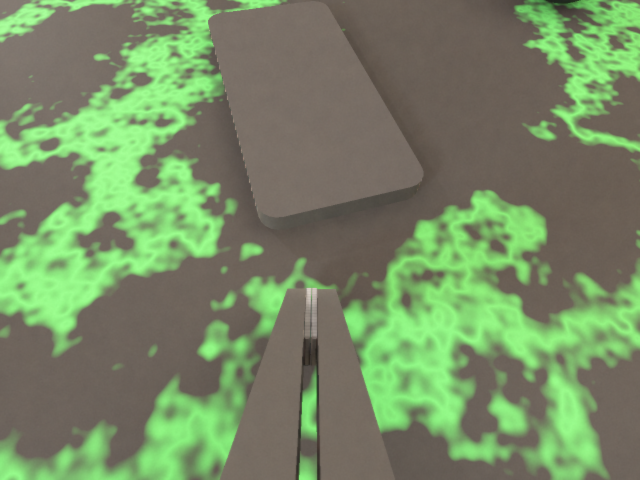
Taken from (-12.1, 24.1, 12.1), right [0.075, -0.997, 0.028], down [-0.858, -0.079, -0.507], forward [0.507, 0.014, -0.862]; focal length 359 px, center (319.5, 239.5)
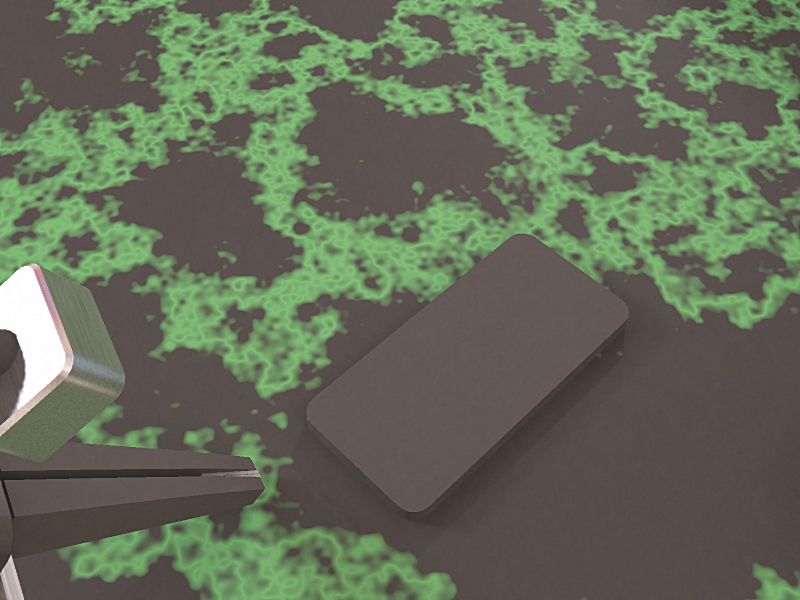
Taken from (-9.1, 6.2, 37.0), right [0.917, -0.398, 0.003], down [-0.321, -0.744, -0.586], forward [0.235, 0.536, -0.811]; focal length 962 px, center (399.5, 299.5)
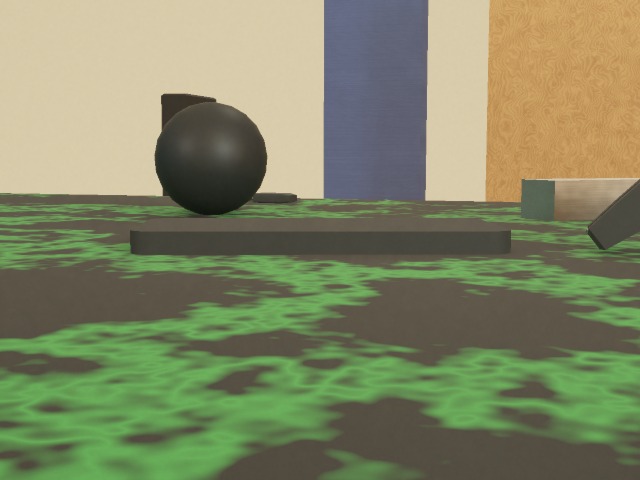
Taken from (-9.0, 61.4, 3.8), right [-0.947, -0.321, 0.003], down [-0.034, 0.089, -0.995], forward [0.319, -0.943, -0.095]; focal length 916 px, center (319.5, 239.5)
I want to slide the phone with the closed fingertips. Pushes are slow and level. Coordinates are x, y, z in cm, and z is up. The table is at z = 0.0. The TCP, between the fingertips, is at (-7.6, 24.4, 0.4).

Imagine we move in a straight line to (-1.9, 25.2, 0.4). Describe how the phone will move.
It slides along with almost no turn.
